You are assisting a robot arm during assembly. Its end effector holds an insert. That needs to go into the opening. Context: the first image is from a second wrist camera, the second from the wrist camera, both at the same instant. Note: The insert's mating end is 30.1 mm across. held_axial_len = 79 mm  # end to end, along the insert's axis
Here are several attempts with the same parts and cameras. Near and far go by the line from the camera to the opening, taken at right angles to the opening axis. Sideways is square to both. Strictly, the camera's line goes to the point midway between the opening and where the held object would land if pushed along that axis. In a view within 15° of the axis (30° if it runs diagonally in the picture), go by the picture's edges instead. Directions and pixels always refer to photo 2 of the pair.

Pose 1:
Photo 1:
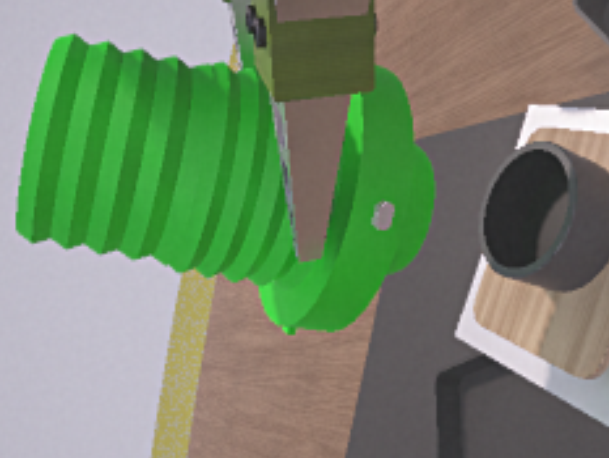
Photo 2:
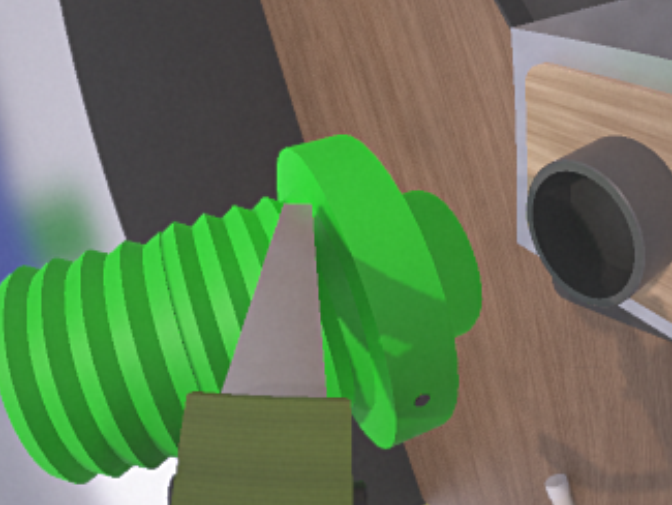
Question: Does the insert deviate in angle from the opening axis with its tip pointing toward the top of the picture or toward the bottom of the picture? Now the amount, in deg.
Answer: Down, 5°
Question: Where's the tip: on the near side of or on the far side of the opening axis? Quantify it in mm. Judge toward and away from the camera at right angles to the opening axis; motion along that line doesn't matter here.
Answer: Far side, 3.9 mm
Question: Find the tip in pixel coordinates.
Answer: (441, 260)
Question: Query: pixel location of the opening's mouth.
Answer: (579, 236)
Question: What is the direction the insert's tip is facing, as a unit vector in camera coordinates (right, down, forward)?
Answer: [0.93, -0.23, 0.29]
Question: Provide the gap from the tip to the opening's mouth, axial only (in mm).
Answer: 30.4 mm

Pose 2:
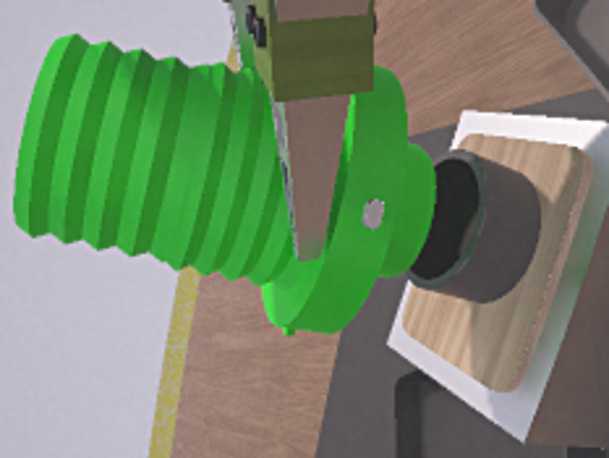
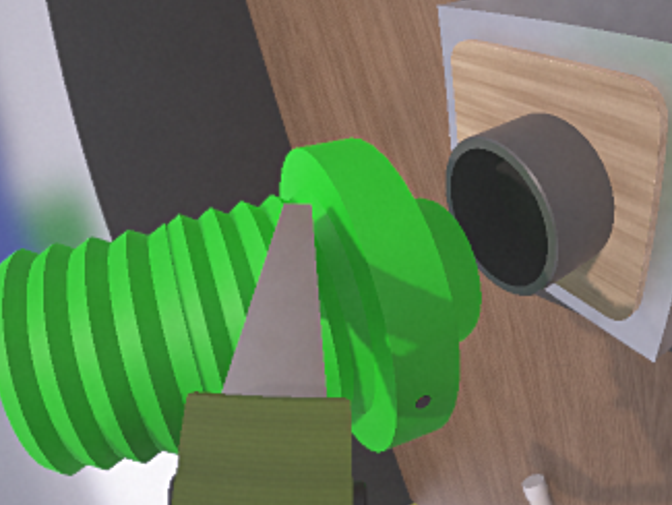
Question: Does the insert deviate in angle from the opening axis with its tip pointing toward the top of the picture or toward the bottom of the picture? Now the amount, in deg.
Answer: Down, 8°
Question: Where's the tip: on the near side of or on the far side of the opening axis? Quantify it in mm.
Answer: Far side, 5.2 mm
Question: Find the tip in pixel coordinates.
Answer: (440, 269)
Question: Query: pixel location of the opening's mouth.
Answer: (494, 219)
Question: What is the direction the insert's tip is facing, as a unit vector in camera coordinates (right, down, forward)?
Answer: [0.93, -0.17, 0.32]
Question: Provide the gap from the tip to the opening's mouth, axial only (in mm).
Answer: 13.3 mm

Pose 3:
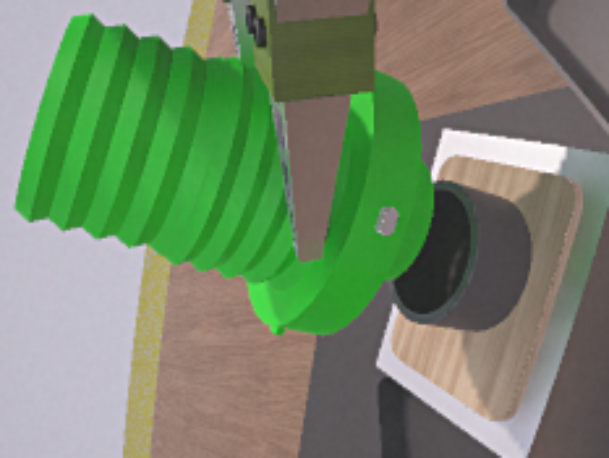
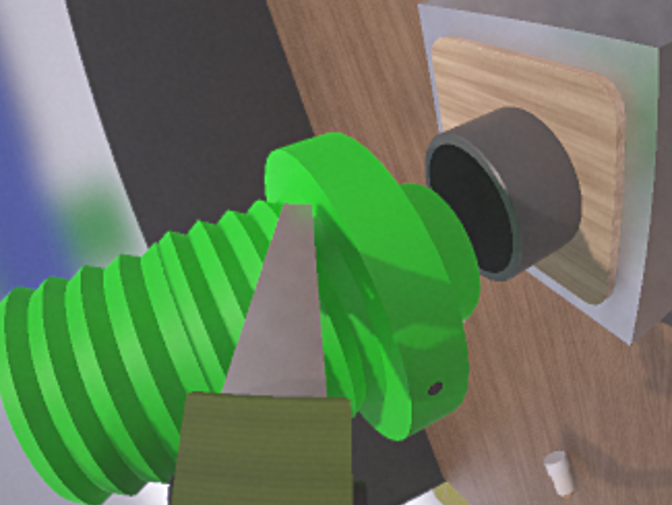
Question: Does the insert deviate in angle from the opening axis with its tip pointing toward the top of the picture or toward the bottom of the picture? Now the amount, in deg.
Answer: Down, 1°
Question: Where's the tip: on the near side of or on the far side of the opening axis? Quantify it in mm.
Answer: Near side, 3.4 mm
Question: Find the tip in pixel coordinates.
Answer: (435, 251)
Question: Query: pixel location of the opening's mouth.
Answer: (467, 209)
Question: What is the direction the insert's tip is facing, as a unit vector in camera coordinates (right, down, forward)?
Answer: [0.89, -0.29, 0.35]
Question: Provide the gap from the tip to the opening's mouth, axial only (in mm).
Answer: 12.2 mm

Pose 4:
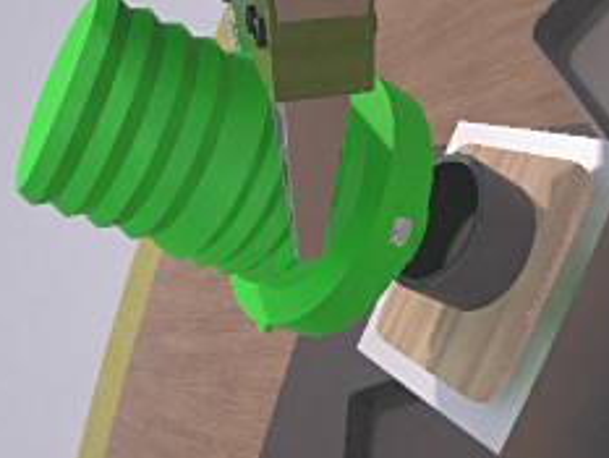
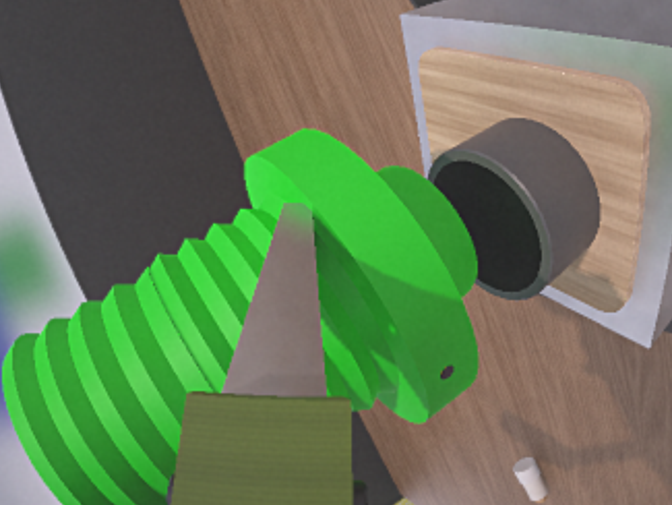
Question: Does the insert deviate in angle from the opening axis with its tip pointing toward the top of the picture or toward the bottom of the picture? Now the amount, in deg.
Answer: Up, 2°
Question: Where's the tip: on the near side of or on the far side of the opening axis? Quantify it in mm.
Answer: Far side, 2.5 mm
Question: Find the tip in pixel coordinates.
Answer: (427, 229)
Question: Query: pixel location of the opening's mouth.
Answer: (482, 229)
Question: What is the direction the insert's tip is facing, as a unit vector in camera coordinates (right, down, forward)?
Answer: [0.82, -0.44, 0.37]
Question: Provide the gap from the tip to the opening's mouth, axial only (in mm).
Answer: 9.5 mm

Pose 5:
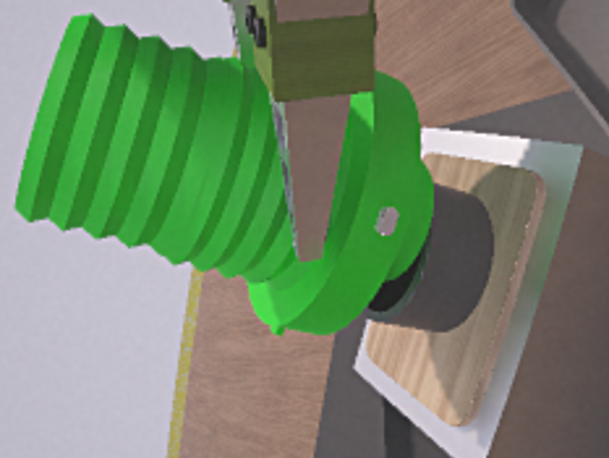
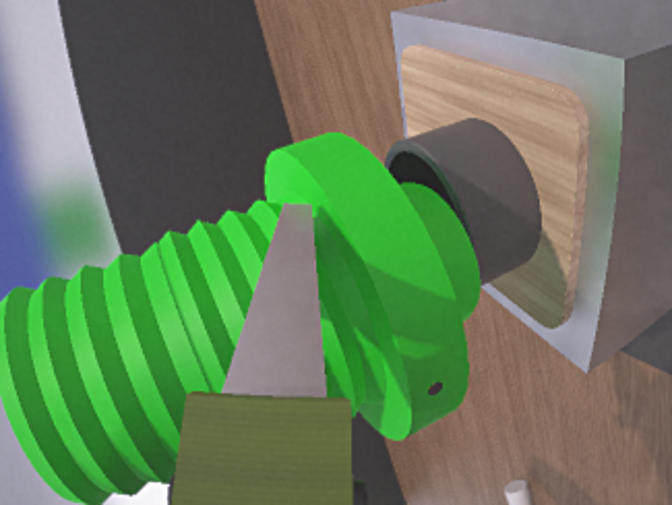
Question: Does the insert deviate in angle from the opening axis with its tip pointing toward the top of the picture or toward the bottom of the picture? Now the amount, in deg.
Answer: Up, 2°
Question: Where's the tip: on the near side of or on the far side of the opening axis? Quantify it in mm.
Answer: Near side, 3.7 mm
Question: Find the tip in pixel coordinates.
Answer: (435, 251)
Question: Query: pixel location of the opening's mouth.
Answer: (422, 221)
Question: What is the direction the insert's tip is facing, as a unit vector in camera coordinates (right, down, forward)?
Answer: [0.89, -0.29, 0.35]
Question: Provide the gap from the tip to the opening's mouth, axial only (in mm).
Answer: 1.6 mm
